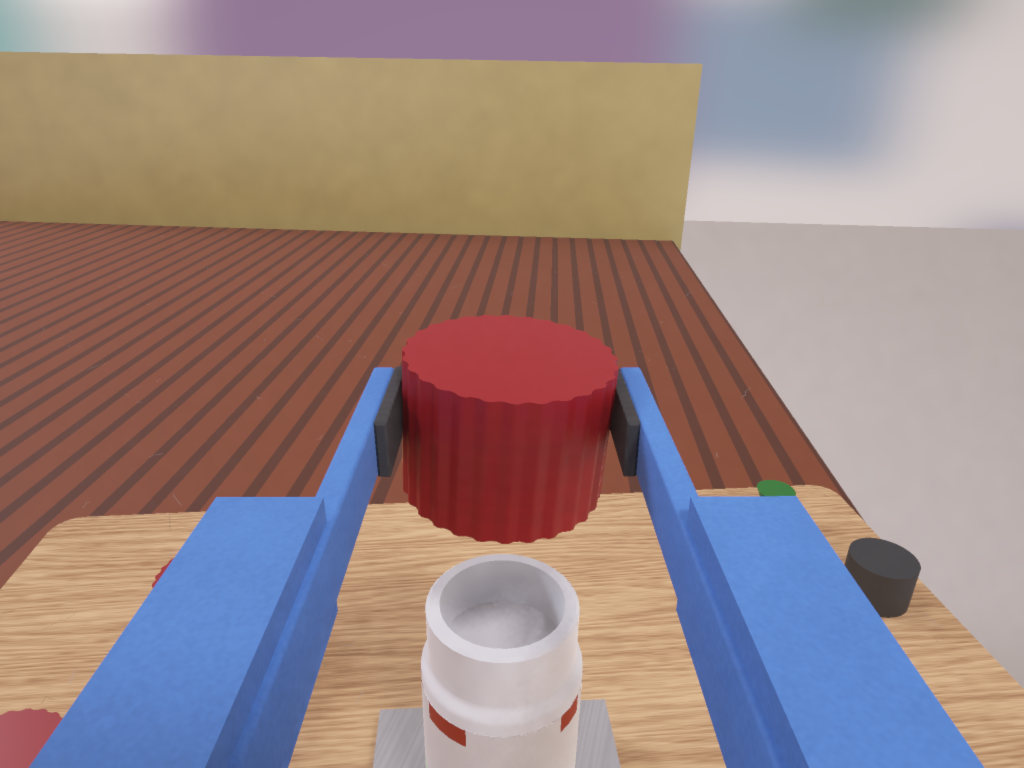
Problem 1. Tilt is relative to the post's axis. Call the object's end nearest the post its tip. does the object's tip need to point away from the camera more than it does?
no

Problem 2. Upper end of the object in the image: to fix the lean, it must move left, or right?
left

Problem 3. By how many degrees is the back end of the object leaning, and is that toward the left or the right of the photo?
3°, toward the right.

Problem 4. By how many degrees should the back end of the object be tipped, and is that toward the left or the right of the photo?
3°, toward the left.

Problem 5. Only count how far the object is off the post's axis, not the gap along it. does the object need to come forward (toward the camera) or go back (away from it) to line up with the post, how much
forward, 0.9 mm
